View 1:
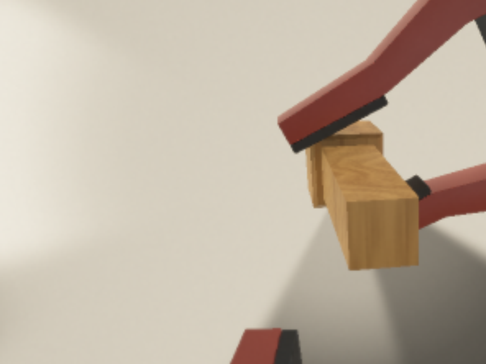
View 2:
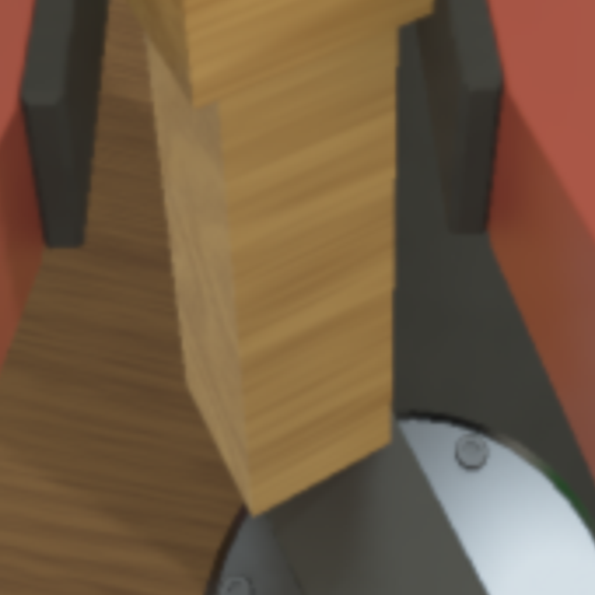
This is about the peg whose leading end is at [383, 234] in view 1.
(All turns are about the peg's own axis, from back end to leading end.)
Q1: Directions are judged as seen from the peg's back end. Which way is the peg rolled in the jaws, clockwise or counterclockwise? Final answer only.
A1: counterclockwise

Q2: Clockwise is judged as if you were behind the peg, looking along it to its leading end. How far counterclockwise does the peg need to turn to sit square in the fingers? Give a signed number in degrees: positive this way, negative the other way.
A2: -26
